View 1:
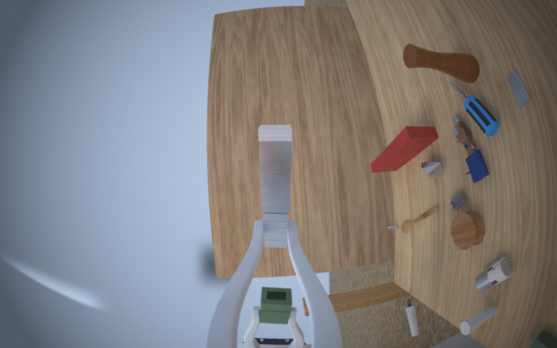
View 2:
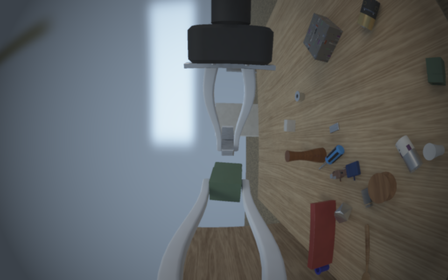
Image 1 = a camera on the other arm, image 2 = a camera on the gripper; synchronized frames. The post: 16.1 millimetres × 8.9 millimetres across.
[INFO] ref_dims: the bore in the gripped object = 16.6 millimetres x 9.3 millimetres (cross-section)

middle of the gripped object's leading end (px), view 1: (276, 295)
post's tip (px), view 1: (275, 244)
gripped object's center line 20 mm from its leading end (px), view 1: (274, 308)
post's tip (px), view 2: (227, 153)
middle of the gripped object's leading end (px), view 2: (228, 170)
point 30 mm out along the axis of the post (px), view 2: (227, 166)
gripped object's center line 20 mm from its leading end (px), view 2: (226, 183)
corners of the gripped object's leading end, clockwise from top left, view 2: (215, 161), (242, 163), (240, 179), (215, 177)
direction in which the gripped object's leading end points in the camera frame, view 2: [0.11, -0.41, 0.91]
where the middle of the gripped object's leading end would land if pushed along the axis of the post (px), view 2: (228, 146)
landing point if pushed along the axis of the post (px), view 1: (276, 252)

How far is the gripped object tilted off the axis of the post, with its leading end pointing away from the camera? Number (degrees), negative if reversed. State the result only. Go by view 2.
0

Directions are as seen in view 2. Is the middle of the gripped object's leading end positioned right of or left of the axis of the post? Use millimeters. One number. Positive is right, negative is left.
1

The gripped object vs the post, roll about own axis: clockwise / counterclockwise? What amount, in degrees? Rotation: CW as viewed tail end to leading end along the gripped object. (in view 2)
0°

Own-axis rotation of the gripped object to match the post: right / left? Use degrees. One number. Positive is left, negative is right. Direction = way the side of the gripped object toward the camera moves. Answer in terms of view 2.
0

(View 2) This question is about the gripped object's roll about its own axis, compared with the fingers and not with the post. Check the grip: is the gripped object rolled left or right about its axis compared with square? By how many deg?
1° right

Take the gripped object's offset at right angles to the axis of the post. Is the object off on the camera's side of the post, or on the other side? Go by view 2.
the camera's side

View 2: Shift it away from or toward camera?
Away

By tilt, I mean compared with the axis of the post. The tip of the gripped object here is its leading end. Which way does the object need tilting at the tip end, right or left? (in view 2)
Left

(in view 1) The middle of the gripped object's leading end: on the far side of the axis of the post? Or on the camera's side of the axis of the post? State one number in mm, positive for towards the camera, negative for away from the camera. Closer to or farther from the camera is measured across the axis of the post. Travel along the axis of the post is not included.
9

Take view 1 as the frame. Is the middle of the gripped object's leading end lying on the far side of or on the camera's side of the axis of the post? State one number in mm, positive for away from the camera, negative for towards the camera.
-9
